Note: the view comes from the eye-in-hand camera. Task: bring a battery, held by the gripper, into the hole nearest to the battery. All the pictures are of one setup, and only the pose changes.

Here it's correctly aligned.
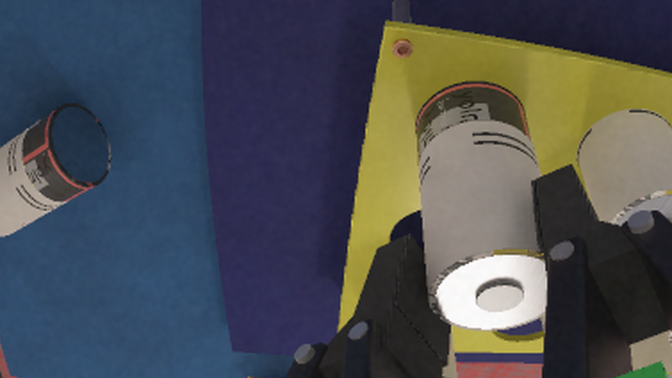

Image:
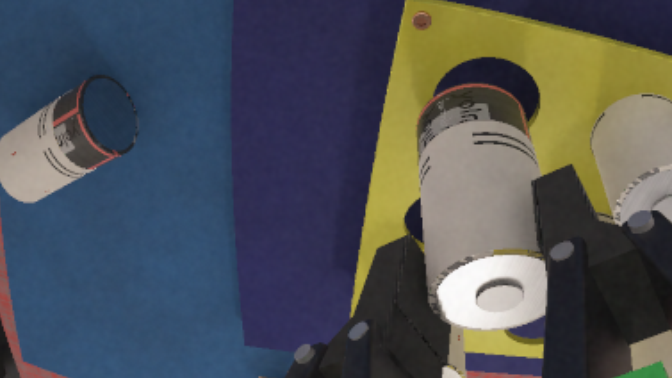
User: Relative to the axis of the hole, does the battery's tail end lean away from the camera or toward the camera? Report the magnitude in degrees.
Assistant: Away, 5 deg
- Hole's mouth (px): (486, 104)

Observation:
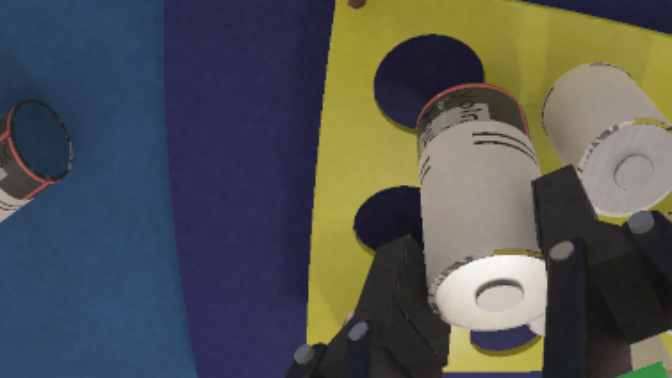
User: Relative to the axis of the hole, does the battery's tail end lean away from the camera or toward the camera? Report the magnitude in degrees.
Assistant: Away, 9 deg
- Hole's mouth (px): (430, 86)

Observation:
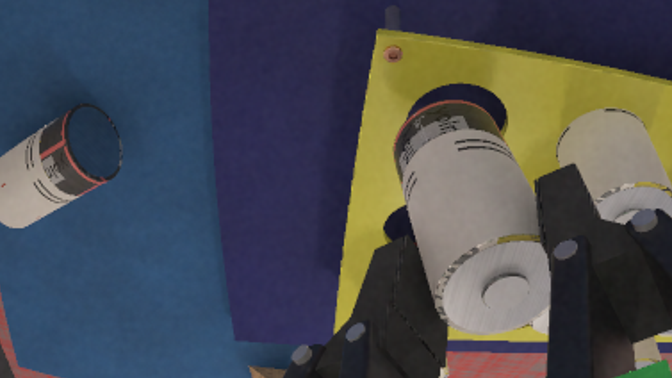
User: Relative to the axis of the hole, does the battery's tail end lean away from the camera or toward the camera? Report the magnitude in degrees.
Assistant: Toward, 7 deg
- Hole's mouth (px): (457, 125)
